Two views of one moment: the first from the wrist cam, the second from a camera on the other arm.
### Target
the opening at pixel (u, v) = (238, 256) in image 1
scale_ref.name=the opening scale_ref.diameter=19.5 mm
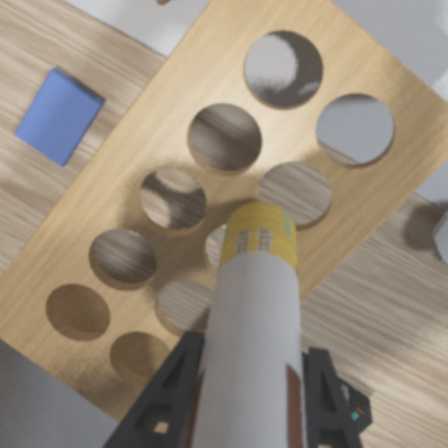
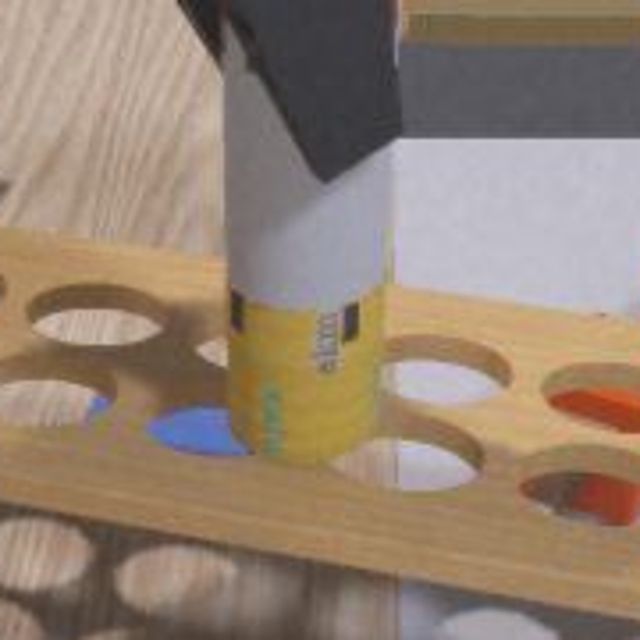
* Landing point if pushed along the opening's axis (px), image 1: (261, 228)
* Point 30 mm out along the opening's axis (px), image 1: (216, 331)
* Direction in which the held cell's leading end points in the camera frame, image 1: [0.02, -0.38, 0.92]
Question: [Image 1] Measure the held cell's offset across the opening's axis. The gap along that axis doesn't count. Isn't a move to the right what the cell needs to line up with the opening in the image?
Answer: No
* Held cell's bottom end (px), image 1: (260, 230)
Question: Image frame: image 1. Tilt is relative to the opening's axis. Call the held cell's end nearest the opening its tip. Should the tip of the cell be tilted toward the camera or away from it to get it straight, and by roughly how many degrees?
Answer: Away from the camera, 6°
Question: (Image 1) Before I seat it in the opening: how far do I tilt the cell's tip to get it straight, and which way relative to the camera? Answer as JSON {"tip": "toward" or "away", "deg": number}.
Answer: {"tip": "away", "deg": 6}
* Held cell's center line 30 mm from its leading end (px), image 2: (307, 189)
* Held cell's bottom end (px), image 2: (303, 420)
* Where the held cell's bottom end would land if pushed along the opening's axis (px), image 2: (302, 430)
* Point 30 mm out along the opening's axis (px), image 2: (236, 176)
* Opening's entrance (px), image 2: (218, 418)
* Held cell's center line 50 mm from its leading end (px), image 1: (248, 410)
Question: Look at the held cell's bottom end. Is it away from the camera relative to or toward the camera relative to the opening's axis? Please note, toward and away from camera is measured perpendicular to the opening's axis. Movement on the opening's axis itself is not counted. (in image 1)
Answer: Toward
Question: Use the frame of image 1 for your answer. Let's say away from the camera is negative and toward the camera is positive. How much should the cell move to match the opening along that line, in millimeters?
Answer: -9.7 mm
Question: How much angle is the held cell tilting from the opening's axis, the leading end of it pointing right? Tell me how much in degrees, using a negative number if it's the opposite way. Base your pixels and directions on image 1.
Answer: -5
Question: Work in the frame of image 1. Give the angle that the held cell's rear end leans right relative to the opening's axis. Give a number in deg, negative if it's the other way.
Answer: 5
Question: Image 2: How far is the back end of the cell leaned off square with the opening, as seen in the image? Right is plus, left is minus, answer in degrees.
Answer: -5°
